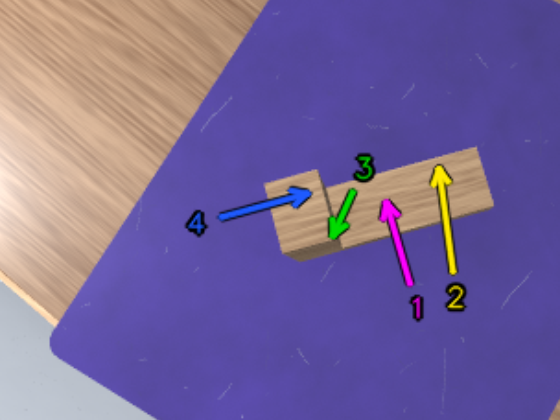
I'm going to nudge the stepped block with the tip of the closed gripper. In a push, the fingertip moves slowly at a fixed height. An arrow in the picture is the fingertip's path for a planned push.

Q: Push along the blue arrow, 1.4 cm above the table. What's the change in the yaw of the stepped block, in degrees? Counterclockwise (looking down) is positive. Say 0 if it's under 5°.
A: -15
